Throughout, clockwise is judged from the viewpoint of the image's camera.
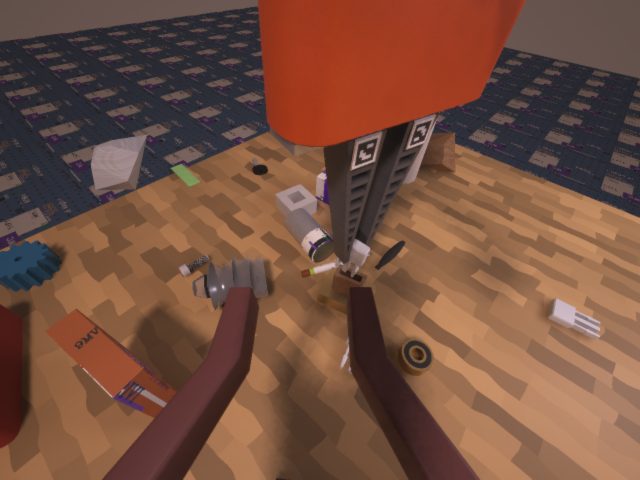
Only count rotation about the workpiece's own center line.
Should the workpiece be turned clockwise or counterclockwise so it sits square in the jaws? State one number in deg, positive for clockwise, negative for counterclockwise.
20
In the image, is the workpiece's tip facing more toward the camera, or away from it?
Away
